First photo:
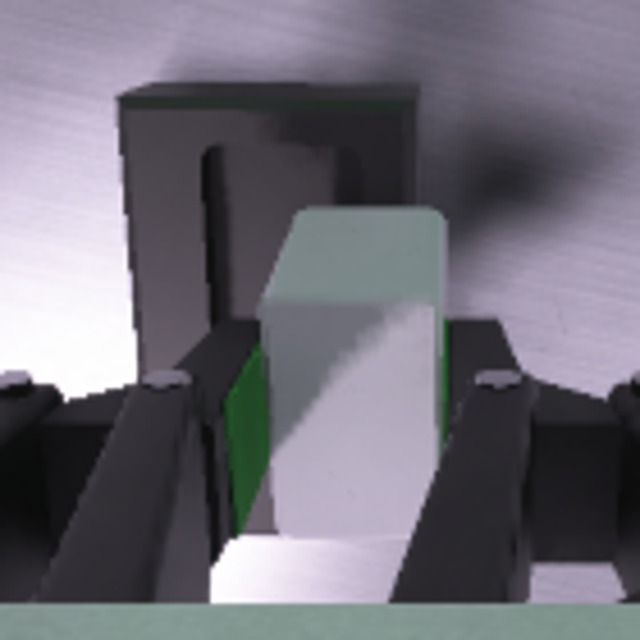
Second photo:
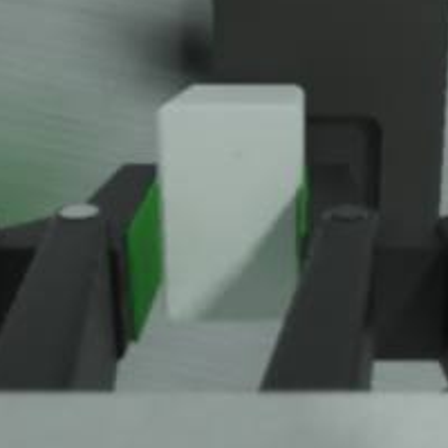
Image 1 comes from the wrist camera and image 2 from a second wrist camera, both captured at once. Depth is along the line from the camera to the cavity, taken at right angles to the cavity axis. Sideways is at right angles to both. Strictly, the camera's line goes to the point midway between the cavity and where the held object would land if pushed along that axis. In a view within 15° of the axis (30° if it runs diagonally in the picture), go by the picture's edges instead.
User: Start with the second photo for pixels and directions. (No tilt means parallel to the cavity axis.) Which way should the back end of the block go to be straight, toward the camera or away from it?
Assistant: Away from the camera, by 6.6°.

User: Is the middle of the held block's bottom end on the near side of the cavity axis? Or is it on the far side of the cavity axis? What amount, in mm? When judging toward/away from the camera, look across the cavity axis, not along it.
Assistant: 5.3 mm to the near side

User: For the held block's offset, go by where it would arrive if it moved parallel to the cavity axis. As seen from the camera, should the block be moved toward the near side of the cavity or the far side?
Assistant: far
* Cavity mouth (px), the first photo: (284, 265)
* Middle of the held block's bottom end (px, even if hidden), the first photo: (373, 316)
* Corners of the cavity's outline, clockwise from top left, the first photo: (198, 143), (362, 145), (364, 380), (212, 378)
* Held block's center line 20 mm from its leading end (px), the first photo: (363, 377)
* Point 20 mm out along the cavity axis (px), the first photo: (262, 303)
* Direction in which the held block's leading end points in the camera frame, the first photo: [0.00, -0.43, 0.90]
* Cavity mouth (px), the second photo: (317, 206)
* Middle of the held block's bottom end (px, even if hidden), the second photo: (246, 176)
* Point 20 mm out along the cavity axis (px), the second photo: (317, 246)
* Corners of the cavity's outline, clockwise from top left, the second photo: (255, 114), (382, 116), (375, 293), (256, 291)
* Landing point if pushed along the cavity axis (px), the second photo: (247, 171)
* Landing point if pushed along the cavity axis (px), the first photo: (374, 311)
